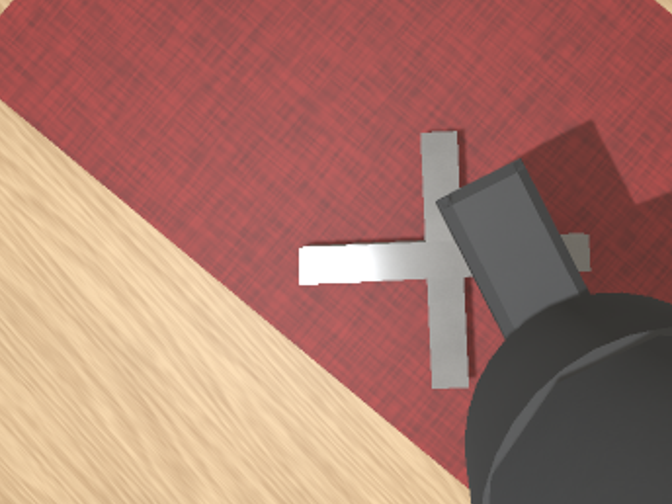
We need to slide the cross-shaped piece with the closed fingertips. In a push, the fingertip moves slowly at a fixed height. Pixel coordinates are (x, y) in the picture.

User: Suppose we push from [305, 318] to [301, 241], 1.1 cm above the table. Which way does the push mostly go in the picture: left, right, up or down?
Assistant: up

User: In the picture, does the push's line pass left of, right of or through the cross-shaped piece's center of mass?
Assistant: Left of it

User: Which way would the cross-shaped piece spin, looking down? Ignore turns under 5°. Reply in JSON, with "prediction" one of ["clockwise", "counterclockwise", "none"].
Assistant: {"prediction": "clockwise"}
